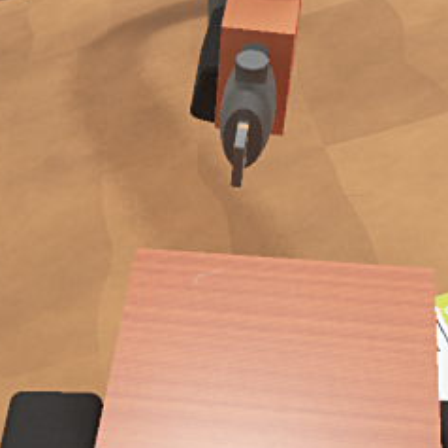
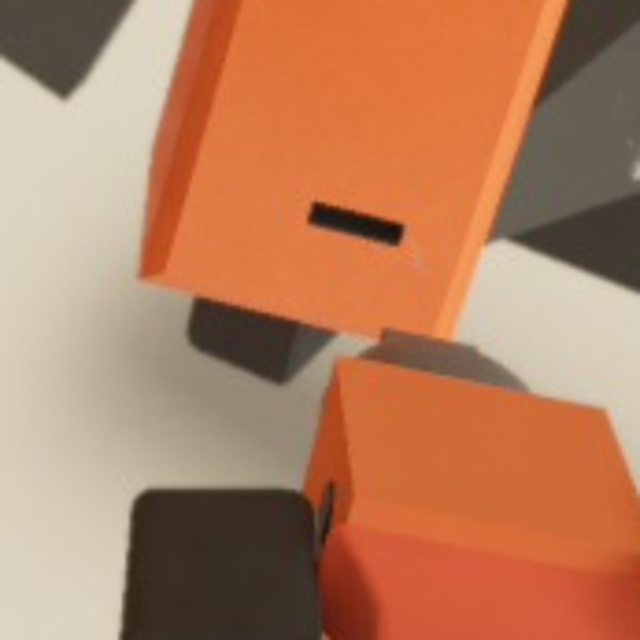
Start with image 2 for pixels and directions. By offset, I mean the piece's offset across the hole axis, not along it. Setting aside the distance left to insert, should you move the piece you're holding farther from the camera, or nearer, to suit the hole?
Nearer
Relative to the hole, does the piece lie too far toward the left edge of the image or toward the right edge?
It lies too far toward the right edge.
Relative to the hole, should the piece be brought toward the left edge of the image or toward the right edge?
It should be brought toward the left edge.
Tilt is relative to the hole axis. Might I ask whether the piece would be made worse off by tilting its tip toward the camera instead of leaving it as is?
No
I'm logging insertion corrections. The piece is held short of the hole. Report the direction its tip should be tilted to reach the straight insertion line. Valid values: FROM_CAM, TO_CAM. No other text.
TO_CAM
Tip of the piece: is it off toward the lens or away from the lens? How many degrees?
Away from the lens, 2°
